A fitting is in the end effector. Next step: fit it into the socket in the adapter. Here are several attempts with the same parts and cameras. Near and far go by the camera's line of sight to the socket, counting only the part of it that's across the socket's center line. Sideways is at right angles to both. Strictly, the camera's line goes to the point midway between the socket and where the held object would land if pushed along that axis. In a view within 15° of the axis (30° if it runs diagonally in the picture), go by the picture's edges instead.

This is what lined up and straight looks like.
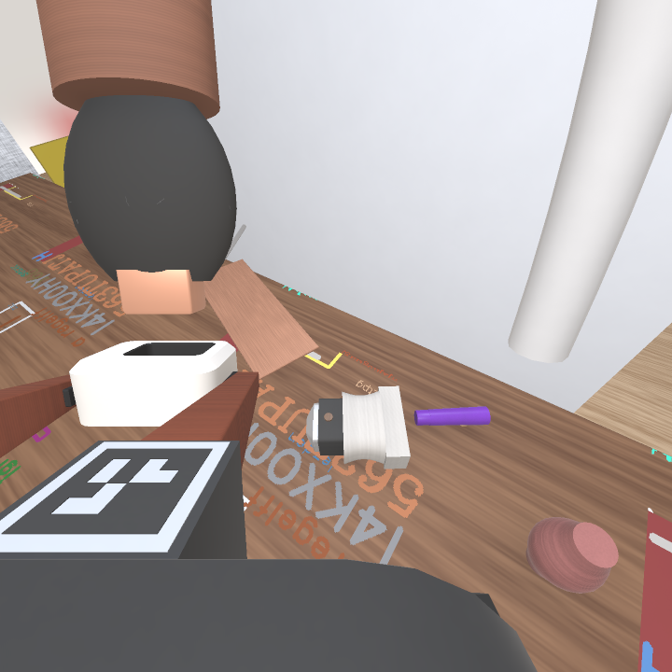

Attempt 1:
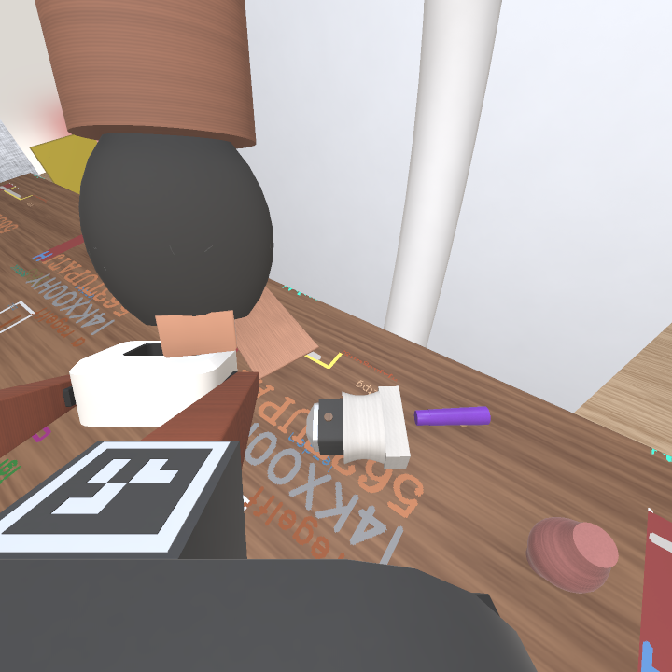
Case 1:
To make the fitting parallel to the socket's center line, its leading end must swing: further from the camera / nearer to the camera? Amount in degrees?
Nearer, 7°

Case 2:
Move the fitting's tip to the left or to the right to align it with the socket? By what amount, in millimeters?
Left, 8.0 mm

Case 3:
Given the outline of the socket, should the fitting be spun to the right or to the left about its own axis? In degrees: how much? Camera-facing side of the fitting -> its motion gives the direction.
Left, 16°
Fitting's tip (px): [203, 347]
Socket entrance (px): [171, 348]
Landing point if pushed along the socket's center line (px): [203, 350]
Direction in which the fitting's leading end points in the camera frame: [0.00, 0.93, 0.38]

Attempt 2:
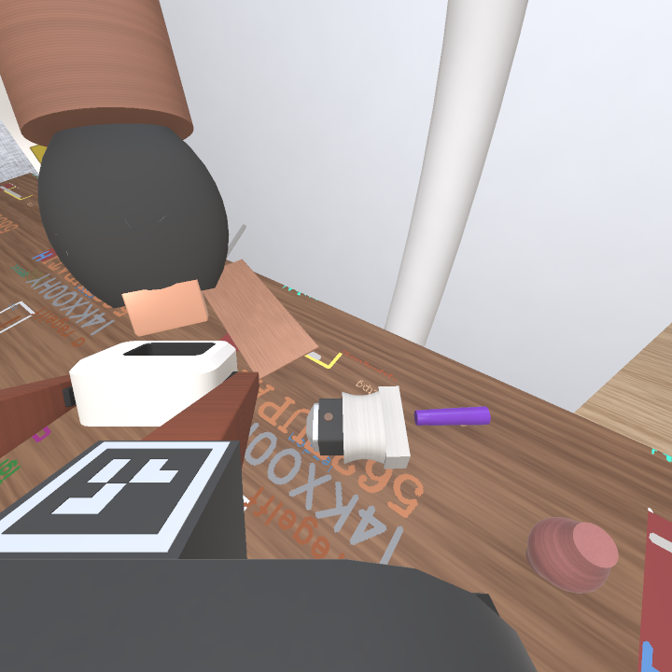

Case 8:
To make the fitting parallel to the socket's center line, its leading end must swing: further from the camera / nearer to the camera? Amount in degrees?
Further, 7°

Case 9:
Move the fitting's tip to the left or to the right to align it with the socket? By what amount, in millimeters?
Left, 1.7 mm

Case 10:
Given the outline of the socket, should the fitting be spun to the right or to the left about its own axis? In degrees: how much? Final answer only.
Left, 20°
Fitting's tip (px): [175, 326]
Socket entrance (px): [171, 348]
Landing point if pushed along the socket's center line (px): [178, 348]
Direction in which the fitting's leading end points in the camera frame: [0.20, 0.96, 0.22]

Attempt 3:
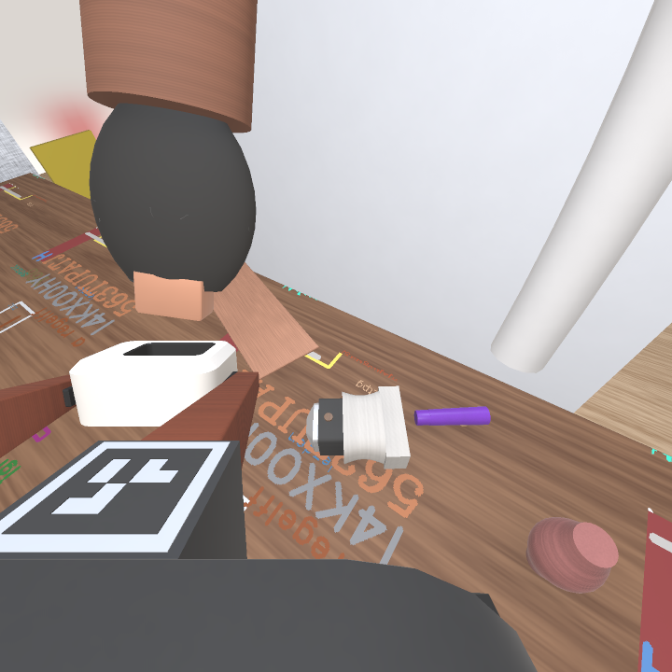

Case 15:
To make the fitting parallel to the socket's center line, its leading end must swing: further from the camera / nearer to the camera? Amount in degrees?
Nearer, 9°

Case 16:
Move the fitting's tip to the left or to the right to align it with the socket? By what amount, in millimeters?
Left, 2.4 mm

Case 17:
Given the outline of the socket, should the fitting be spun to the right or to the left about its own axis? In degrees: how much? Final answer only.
0°
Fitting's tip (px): [176, 312]
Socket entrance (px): [171, 348]
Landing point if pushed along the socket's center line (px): [180, 343]
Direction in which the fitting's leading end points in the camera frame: [-0.15, 0.93, 0.34]

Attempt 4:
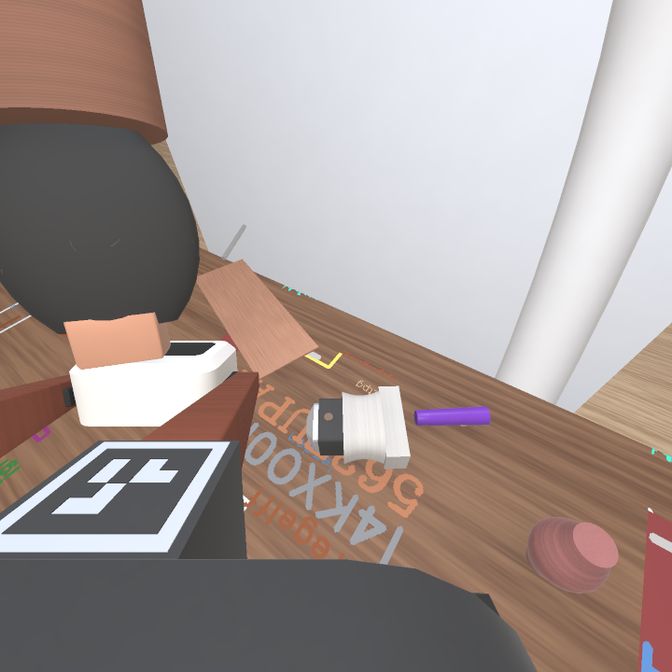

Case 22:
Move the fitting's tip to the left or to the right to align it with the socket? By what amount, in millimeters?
Right, 10.3 mm

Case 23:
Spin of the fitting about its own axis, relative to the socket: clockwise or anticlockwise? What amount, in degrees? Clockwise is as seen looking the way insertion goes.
Anticlockwise, 16°
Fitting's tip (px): [128, 357]
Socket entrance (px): [171, 348]
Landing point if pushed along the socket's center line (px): [129, 361]
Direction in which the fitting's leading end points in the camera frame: [0.07, 0.96, 0.28]

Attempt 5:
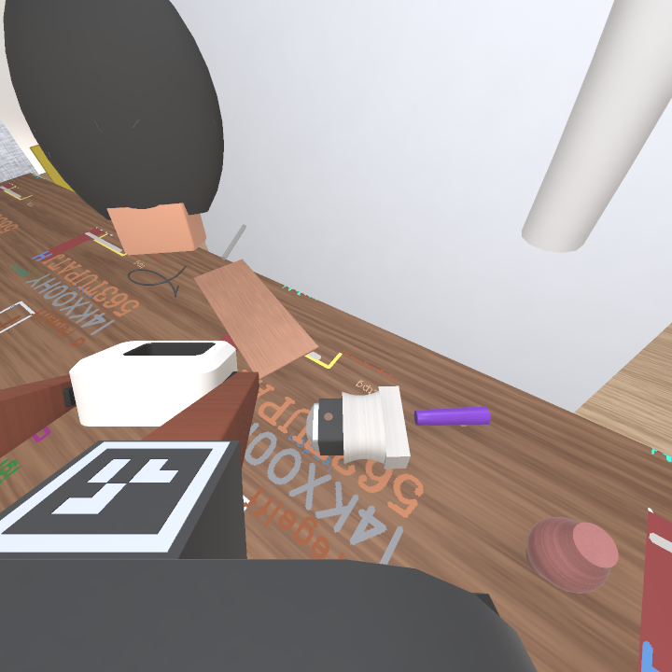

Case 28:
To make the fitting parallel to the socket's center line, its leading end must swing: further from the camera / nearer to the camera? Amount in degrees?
Nearer, 15°

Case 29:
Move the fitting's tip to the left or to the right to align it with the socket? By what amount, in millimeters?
Left, 2.3 mm

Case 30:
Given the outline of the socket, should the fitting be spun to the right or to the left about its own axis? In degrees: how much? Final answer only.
0°
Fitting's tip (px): [168, 247]
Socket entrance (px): [171, 348]
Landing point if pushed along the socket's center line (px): [180, 346]
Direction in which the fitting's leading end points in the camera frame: [0.06, 0.84, 0.54]

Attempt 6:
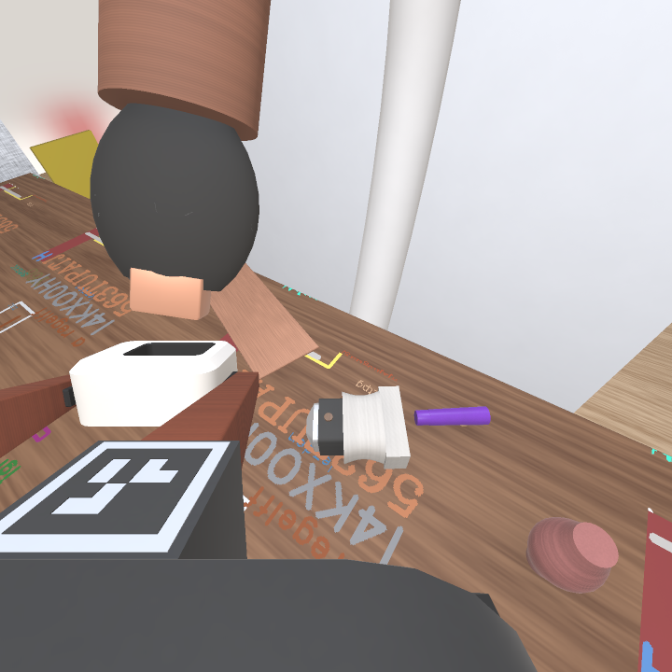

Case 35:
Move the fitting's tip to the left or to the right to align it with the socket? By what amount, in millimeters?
Left, 1.1 mm

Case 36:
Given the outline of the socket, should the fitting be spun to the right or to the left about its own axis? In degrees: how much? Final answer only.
Left, 4°
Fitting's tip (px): [171, 312]
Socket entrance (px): [171, 348]
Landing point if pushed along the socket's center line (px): [176, 346]
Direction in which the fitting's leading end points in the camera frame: [-0.17, 0.96, 0.24]

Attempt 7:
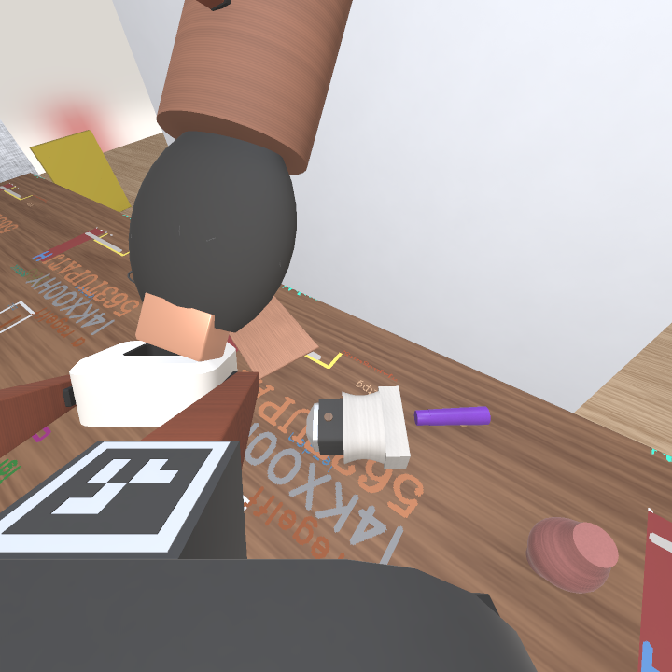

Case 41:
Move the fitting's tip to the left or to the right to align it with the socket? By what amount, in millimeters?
Left, 2.0 mm

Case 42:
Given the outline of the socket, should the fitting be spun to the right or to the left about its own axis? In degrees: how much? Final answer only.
Right, 13°
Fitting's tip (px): [180, 348]
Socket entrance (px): [171, 348]
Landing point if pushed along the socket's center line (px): [181, 361]
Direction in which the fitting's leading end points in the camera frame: [-0.29, 0.95, 0.10]
